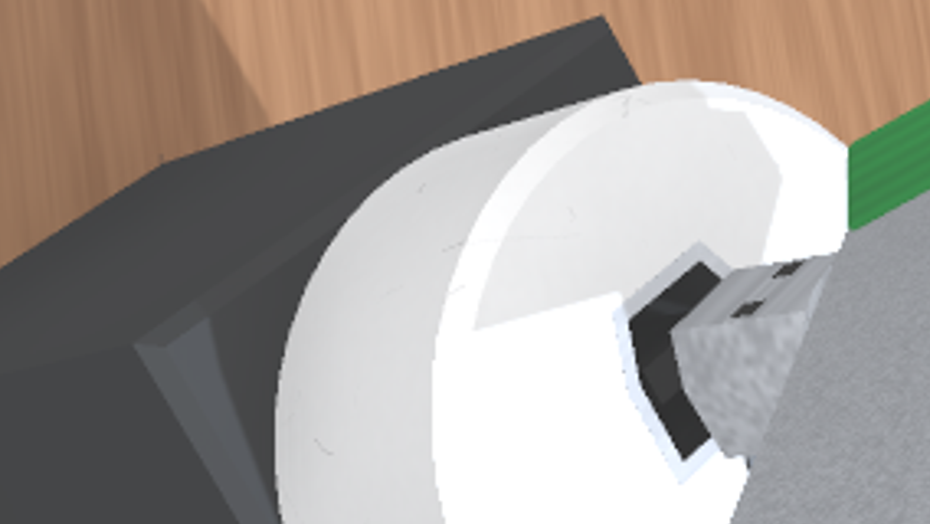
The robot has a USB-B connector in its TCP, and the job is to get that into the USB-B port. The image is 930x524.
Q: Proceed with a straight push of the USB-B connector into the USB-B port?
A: Not yet. Turn the USB-B connector 3.2 degrees clockwise, as seen from its tail end. Then push it straight in.
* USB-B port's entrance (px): (699, 353)
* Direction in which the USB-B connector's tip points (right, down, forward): [-0.67, 0.22, 0.71]
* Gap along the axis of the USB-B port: 2.4 mm
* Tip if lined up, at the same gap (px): (727, 348)
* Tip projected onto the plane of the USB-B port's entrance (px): (705, 361)
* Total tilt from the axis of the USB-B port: 1.1 degrees
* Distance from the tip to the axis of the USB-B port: 0.6 mm
